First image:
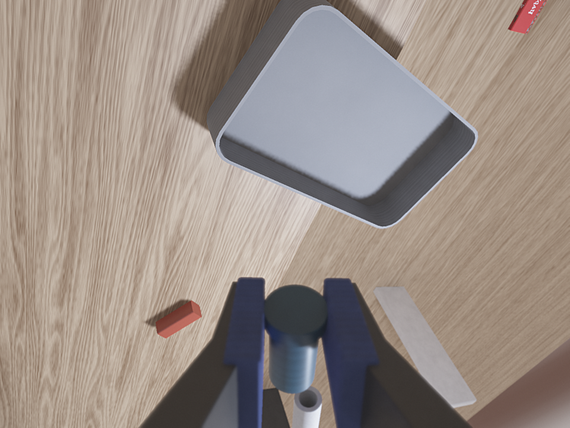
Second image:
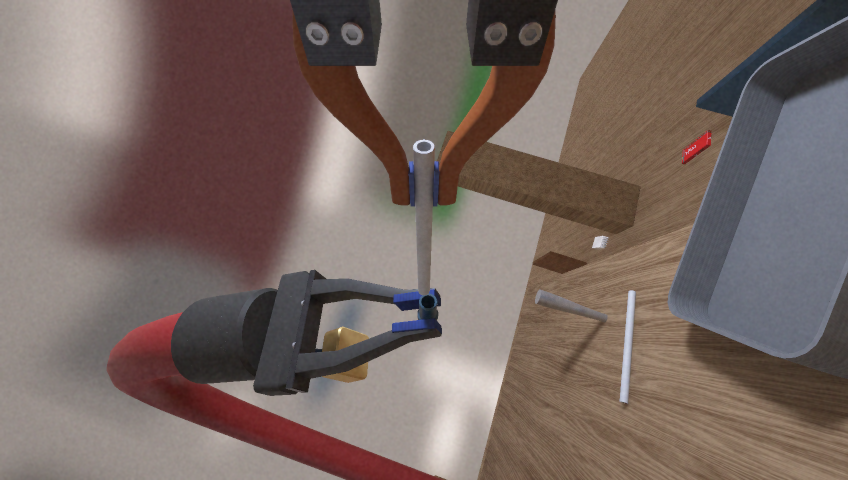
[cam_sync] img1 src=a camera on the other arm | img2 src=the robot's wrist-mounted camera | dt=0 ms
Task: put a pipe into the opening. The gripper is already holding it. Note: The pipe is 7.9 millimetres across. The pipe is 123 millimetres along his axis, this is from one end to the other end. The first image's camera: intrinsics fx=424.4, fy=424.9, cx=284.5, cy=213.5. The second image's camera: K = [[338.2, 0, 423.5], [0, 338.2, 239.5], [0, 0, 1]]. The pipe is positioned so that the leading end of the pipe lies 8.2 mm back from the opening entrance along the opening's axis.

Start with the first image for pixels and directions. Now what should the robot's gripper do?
Move the pipe 5.2 mm left and 2.2 mm away from the camera. Then slide it straight in.
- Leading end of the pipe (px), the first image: (308, 398)
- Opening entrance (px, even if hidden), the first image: (291, 372)
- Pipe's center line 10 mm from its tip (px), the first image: (306, 416)
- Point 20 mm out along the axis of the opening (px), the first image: (289, 410)
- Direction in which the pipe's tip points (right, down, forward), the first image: [0.03, -0.79, -0.61]
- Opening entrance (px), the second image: (428, 301)
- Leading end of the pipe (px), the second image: (423, 290)
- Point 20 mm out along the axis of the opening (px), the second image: (428, 289)
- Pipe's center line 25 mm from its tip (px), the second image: (423, 272)
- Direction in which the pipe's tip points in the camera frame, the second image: [0.00, 0.55, 0.84]
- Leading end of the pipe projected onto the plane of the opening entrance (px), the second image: (423, 295)
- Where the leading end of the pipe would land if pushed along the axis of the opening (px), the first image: (310, 382)

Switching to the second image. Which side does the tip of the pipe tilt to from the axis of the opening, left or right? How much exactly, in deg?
0°
